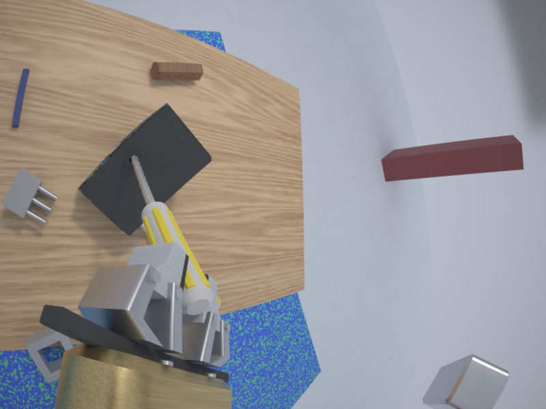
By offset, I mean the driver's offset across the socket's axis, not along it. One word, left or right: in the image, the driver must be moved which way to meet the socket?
left

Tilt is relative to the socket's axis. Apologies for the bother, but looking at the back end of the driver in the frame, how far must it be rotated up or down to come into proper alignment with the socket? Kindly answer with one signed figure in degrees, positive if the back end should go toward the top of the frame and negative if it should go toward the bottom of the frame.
+15°

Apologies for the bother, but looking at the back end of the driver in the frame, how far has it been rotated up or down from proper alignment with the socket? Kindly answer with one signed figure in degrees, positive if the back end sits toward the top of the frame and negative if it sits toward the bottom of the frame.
-15°

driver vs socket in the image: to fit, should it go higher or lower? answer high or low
low

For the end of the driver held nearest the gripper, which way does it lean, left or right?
right

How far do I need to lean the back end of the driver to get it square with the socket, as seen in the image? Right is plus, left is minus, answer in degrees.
-10°

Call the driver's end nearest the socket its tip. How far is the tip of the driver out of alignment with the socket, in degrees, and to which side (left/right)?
10 degrees, left
